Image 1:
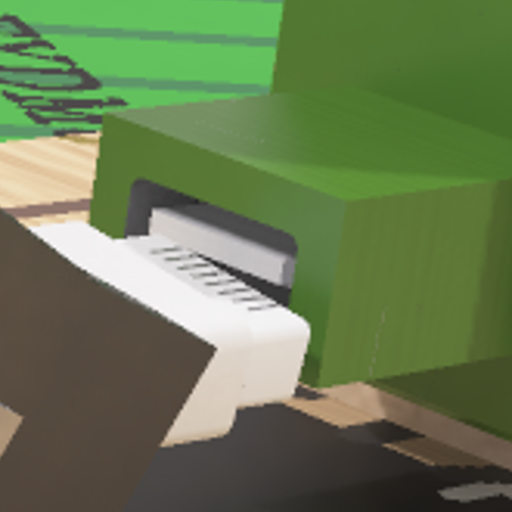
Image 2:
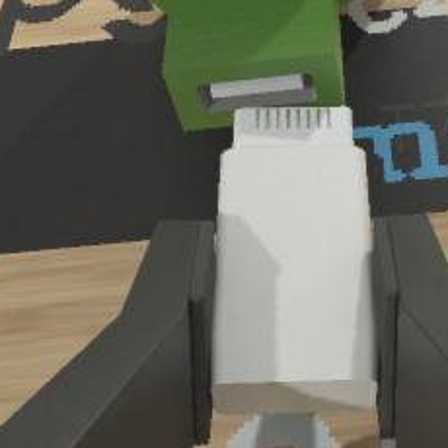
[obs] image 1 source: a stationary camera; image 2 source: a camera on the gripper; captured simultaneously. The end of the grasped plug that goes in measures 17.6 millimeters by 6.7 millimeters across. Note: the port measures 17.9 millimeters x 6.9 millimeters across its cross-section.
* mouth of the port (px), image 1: [208, 248]
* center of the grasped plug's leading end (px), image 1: [223, 315]
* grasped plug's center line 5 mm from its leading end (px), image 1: [178, 322]
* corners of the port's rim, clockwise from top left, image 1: [132, 174], [299, 237], [286, 323], [120, 258]
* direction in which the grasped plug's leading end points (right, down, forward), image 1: [0.67, -0.06, 0.74]
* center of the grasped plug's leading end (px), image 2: [293, 119]
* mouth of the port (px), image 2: [256, 93]
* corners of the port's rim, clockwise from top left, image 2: [194, 85], [311, 72], [317, 100], [203, 113]
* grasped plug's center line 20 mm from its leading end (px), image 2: [293, 240]
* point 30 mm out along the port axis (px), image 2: [253, 281]
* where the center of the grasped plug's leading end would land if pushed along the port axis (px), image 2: [292, 104]
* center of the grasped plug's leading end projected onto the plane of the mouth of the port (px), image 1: [249, 311]

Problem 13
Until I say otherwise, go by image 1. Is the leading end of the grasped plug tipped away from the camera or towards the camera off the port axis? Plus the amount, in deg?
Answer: towards, 0.5 deg

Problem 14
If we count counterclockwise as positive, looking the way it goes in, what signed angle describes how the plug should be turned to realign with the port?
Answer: 7.9°

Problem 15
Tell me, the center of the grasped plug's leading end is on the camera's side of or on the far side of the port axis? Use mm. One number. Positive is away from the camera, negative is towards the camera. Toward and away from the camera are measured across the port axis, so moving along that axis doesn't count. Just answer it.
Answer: -3.3

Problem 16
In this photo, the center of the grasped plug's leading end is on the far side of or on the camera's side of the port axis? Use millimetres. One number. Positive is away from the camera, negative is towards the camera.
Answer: -3.3

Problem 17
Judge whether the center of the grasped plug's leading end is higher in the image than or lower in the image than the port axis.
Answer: lower

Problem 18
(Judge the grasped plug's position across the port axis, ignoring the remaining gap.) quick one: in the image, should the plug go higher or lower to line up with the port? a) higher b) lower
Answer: a

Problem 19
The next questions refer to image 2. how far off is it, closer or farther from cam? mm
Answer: farther, 2.8 mm
